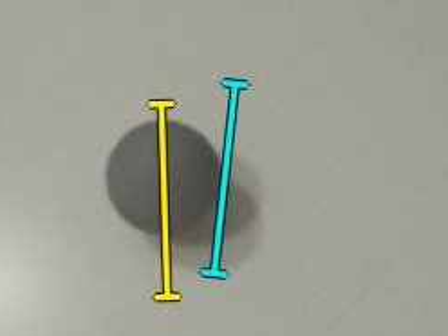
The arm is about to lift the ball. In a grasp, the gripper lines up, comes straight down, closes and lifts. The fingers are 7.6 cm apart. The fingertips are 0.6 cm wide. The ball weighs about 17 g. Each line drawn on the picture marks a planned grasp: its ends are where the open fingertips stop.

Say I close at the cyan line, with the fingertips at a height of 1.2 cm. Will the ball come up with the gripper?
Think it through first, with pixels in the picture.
Open fingertips: [214, 273] and [235, 83]
Way in: clear.
The fingers overlap it by 1.7 cm from their tips.
They only catch its edge, so the first finger pushes it aside.
Answer: No
